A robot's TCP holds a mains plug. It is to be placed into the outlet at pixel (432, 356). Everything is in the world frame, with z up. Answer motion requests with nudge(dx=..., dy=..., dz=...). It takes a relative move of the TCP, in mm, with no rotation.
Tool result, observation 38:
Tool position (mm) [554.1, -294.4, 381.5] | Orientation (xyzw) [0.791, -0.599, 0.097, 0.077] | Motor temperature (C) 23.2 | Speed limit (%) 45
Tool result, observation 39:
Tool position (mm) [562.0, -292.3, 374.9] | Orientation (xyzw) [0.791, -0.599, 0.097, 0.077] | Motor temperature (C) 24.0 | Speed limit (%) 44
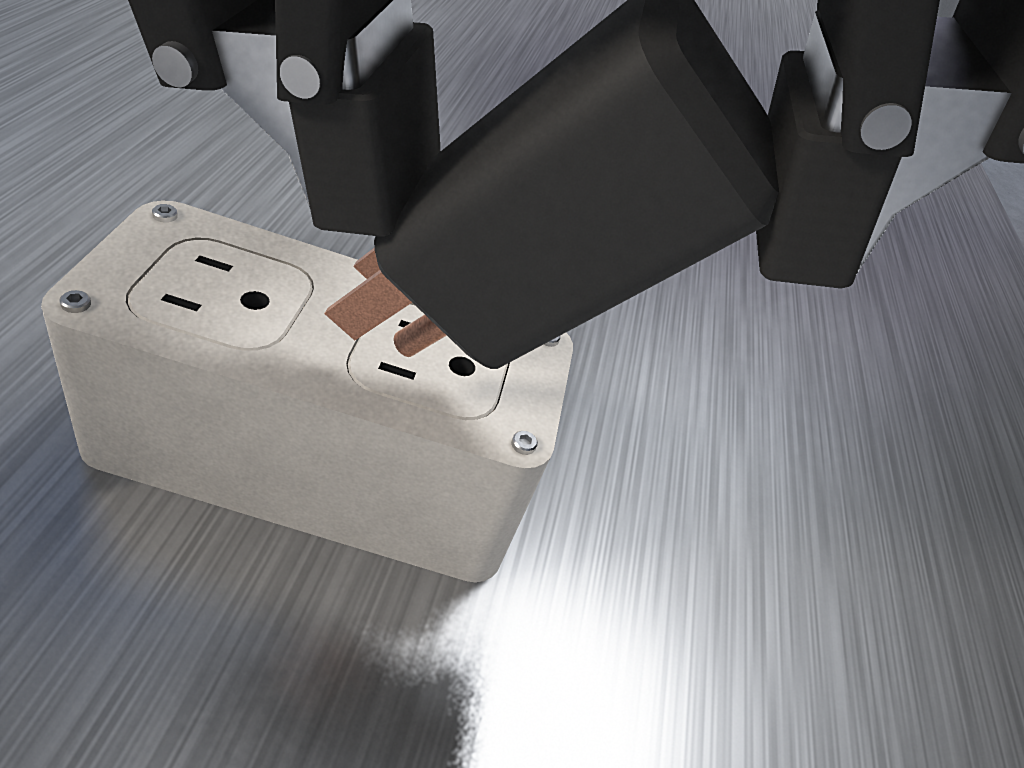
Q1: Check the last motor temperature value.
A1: 24.0 C
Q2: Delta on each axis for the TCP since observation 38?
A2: [7.9, 2.1, -6.6]
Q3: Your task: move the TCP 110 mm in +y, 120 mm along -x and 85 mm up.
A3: nudge(dx=-120.0, dy=110.0, dz=85.0)
